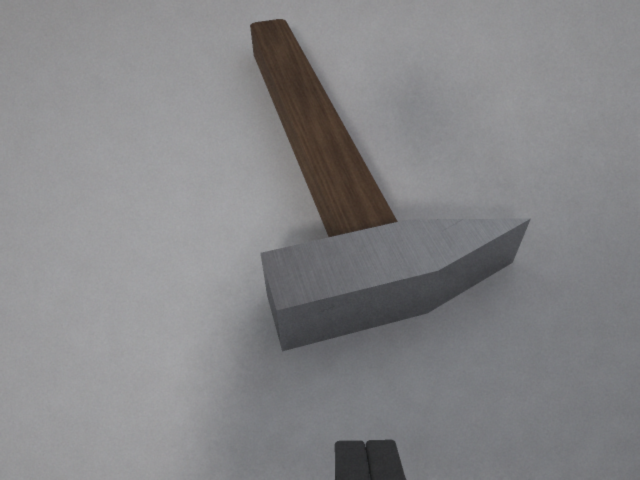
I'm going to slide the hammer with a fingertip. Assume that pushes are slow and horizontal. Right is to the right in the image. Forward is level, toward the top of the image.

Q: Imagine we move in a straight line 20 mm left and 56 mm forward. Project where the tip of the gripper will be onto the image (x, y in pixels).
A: (294, 282)

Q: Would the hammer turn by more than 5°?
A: Yes

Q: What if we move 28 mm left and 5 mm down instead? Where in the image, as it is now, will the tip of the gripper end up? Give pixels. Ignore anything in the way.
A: (257, 463)

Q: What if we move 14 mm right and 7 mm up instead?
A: (424, 446)
